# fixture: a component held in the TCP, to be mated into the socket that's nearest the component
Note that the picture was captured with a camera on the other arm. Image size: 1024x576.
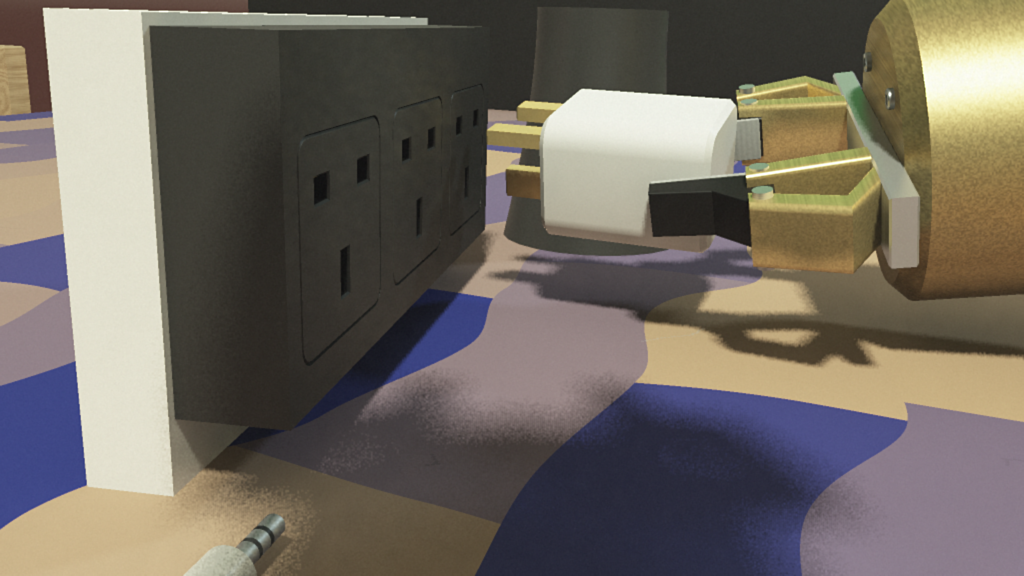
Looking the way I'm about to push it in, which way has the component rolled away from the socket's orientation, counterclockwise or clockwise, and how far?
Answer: Counterclockwise, 12°.

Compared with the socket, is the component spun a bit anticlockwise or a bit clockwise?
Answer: anticlockwise

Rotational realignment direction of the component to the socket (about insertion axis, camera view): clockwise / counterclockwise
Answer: clockwise

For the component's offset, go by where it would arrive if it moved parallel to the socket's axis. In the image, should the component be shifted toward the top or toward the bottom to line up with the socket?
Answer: Toward the bottom

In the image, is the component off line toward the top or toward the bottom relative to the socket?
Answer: Toward the top

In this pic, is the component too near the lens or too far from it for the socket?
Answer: Too far

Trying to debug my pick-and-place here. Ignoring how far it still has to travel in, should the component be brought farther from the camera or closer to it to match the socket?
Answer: Closer

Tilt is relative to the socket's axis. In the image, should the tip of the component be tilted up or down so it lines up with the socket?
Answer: down

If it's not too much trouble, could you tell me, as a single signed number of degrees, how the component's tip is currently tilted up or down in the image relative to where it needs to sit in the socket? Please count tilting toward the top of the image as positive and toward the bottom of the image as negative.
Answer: +2°

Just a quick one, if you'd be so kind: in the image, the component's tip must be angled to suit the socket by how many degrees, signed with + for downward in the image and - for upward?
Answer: +2°

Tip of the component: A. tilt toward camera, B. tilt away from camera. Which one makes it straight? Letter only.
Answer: A

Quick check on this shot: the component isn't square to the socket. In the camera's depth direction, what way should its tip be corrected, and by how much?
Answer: Toward the camera, 12°
